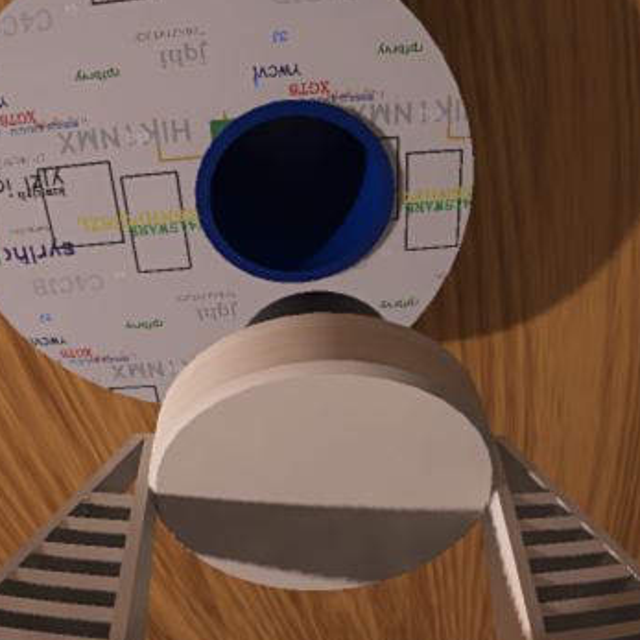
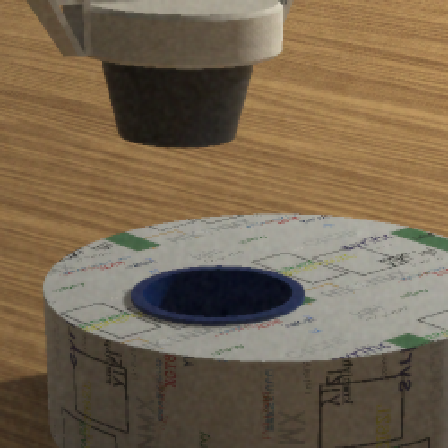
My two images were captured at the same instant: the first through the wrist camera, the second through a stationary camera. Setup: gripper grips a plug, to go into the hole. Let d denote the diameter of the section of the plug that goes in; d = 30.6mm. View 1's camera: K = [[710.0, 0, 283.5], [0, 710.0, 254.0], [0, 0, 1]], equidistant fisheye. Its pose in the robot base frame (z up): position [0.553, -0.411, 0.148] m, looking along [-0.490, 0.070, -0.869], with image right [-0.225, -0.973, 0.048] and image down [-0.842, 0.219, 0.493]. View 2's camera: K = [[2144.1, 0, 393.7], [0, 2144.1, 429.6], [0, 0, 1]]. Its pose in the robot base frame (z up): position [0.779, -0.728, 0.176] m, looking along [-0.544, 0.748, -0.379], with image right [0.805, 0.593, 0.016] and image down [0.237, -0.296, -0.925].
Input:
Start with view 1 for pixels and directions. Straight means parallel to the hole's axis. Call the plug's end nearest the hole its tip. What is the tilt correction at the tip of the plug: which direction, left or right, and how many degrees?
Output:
Left, 3°
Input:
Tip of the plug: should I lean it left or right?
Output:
Left.
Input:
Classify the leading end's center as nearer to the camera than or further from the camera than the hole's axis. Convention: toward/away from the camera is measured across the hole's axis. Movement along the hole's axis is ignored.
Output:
further
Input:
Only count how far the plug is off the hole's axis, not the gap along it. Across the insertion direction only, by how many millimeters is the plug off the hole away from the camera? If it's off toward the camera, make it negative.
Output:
+11.8 mm
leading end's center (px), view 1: (316, 357)
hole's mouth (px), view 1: (295, 197)
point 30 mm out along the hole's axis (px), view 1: (308, 286)
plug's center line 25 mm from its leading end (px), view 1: (323, 482)
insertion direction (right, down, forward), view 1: [-0.05, -0.49, 0.87]
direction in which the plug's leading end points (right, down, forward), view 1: [0.00, -0.51, 0.86]
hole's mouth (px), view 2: (217, 292)
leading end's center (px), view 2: (177, 135)
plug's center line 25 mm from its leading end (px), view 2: (177, 13)
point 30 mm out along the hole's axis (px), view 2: (215, 152)
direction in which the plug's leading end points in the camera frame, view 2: [-0.04, 0.94, 0.34]
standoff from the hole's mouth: 31.4 mm
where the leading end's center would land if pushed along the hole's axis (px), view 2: (180, 279)
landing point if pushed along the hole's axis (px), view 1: (302, 254)
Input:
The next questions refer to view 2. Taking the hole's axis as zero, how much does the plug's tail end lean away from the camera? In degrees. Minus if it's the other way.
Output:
2
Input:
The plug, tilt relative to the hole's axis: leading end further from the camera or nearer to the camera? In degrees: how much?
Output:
nearer, 2 deg
